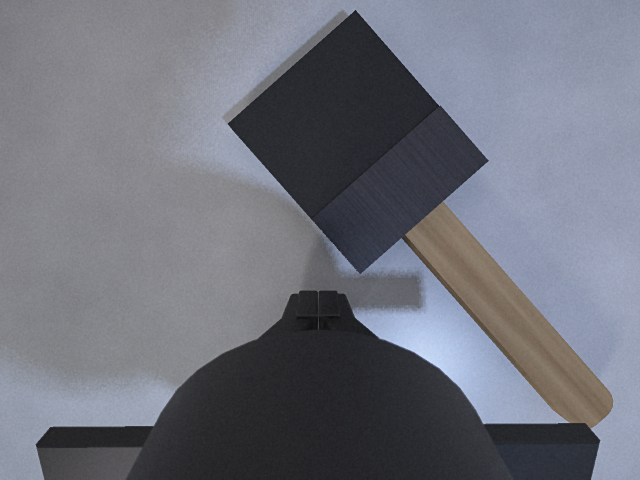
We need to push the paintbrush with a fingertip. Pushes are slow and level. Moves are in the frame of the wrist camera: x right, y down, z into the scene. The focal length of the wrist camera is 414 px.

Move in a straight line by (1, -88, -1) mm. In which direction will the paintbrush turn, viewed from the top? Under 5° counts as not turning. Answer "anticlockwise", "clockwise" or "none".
clockwise

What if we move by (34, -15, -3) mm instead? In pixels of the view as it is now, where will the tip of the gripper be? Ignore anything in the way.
(411, 274)

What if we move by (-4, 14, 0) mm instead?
(306, 349)
